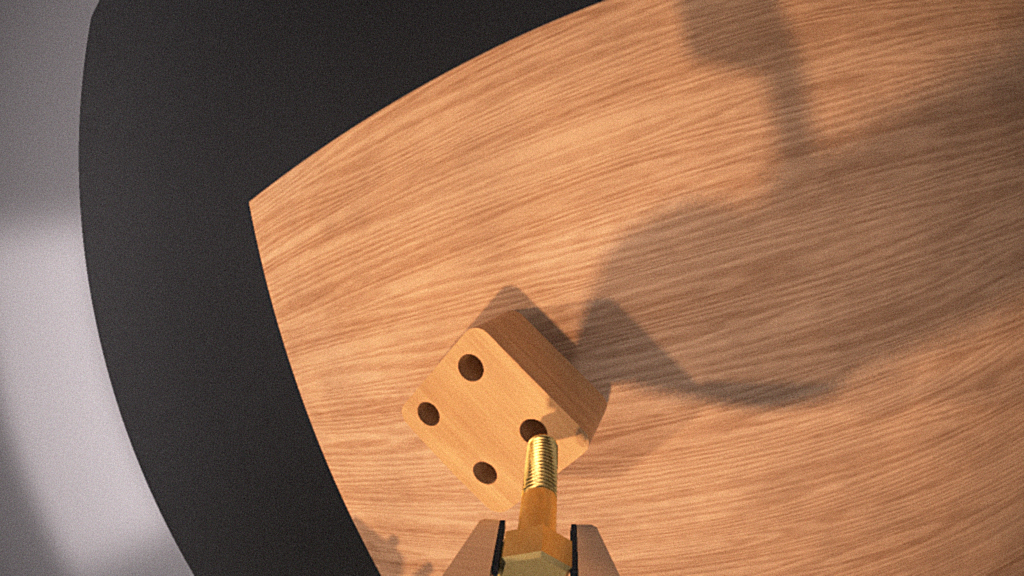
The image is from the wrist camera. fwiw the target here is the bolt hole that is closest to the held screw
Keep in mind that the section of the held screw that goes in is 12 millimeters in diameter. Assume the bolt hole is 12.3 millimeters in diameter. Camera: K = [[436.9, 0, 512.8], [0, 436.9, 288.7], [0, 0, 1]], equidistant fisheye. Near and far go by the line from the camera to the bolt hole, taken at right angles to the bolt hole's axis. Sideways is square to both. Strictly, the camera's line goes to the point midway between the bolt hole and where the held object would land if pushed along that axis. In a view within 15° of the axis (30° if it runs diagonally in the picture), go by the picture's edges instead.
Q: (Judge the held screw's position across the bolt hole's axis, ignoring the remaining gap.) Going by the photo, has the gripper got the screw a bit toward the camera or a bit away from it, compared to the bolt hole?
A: A bit toward the camera, 4.6 mm.
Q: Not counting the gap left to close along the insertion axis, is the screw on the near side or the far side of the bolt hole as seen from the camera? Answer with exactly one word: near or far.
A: near
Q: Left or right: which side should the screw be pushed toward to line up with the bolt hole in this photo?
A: left
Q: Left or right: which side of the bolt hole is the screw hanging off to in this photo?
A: right
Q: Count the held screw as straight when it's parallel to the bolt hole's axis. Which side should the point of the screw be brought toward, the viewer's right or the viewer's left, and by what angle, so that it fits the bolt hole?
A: The viewer's right, 18°
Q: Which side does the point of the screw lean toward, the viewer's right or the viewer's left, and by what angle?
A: The viewer's left, 18°
